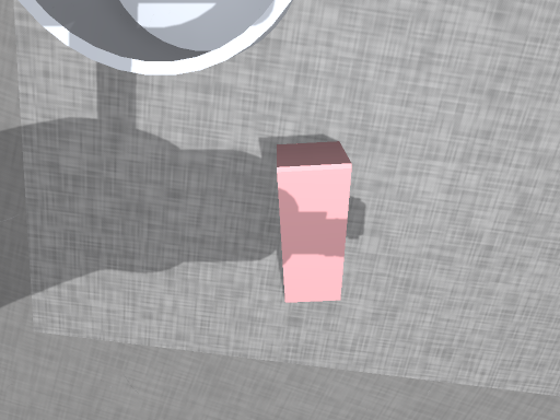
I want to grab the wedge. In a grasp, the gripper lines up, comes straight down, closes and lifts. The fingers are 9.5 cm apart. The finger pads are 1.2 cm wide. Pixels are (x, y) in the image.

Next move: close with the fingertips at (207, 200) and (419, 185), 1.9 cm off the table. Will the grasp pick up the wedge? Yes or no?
Yes
